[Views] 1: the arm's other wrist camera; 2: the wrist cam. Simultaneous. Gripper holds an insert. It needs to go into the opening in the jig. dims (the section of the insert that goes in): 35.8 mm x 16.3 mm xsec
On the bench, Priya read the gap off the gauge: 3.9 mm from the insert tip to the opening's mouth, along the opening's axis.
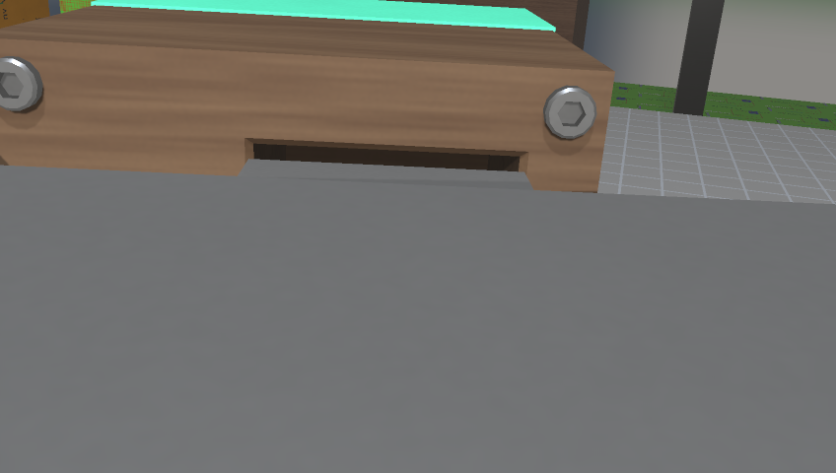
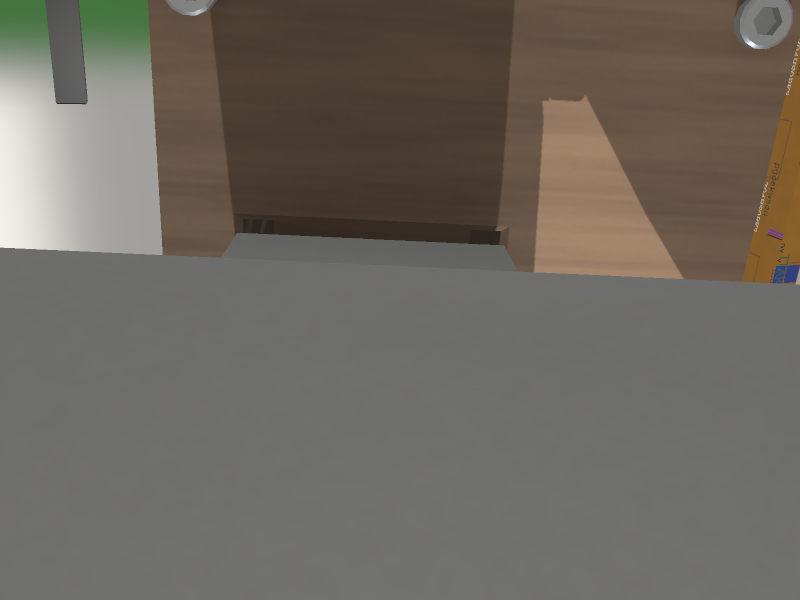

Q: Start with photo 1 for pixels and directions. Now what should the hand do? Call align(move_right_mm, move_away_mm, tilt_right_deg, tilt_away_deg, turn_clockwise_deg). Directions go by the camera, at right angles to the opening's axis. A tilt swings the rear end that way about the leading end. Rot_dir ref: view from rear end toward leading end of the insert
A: align(-0.1, -0.1, 0, 0, 0)
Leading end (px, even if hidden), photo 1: (385, 221)
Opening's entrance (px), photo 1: (384, 210)
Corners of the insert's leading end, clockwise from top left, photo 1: (259, 165), (513, 177), (503, 273), (261, 263)
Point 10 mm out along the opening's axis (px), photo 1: (383, 237)
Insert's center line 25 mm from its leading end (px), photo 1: (381, 303)
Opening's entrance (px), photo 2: (370, 283)
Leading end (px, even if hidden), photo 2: (369, 292)
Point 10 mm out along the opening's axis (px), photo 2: (369, 309)
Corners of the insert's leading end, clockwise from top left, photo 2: (247, 239), (493, 250), (483, 343), (249, 333)
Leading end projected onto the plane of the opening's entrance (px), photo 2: (369, 283)
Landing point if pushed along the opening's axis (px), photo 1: (385, 211)
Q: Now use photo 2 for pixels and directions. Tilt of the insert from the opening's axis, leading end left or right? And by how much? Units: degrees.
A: 0°
